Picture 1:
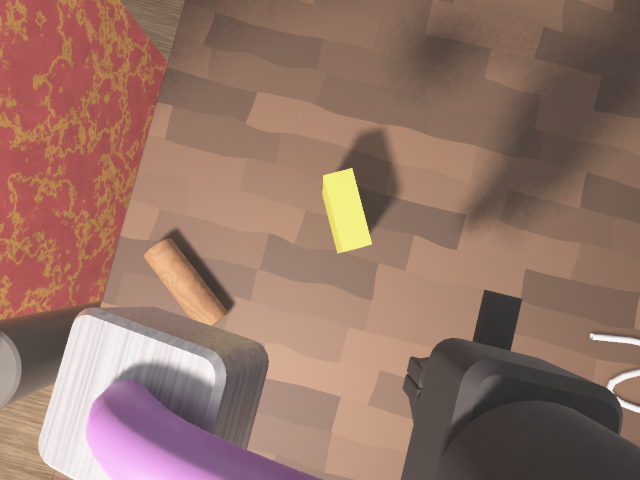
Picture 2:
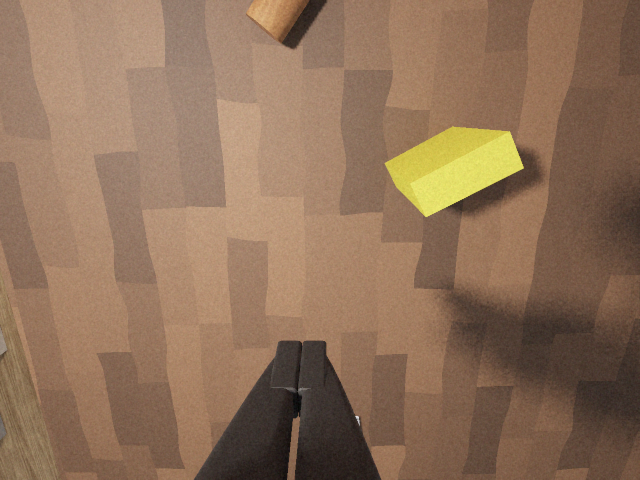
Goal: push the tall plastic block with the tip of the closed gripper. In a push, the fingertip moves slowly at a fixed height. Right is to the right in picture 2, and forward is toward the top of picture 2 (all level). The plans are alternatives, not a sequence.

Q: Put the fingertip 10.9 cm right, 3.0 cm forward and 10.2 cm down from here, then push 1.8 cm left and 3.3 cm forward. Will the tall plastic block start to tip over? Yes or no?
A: Yes

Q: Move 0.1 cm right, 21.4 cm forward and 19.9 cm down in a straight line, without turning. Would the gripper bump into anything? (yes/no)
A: yes

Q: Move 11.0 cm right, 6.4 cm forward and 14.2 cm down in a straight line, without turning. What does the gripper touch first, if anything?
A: The tall plastic block

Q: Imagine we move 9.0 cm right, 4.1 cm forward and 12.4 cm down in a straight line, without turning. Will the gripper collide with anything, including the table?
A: Yes
